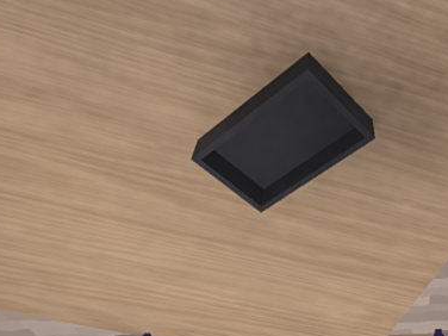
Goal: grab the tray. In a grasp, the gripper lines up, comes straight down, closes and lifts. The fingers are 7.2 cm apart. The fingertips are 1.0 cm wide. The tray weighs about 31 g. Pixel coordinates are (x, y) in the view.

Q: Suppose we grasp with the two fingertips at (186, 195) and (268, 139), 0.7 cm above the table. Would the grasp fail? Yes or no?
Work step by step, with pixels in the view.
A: Way in: clear.
The fingers overlap it by 1.2 cm from their tips.
Width at the pads: 0.3 cm
Once gripped, the pads press on it head-on.
Weight: about 31 g
Center of mass: (283, 136), 4.4 cm horizontally from the middle of where it's gripped
The pads can hold that.
Answer: No
